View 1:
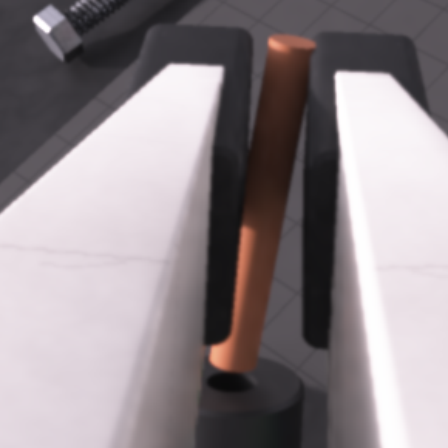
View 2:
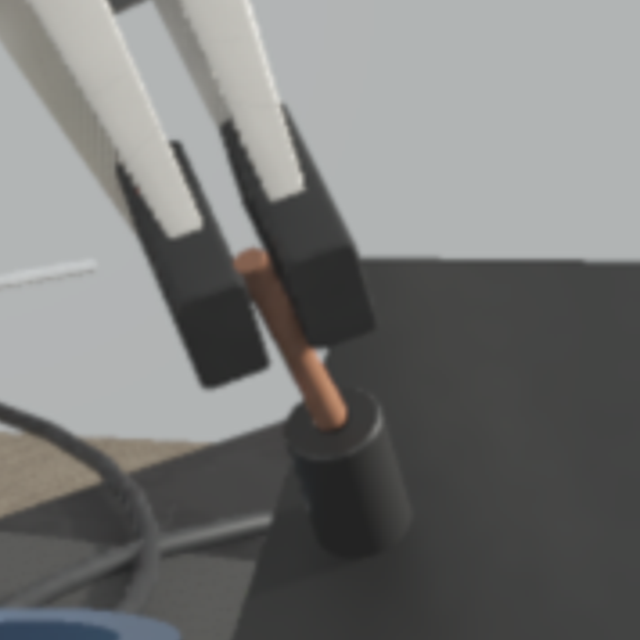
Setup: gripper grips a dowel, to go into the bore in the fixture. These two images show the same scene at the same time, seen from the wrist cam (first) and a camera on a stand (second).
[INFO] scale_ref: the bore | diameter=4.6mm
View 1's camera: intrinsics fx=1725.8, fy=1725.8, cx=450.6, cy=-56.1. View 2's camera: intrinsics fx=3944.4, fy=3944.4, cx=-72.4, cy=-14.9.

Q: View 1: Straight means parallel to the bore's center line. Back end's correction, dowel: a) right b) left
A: b
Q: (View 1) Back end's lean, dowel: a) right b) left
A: a
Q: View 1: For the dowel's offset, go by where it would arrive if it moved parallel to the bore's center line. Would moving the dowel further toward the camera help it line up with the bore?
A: Yes
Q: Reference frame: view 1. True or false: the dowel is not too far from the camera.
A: False
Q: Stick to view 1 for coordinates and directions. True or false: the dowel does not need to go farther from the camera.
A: True
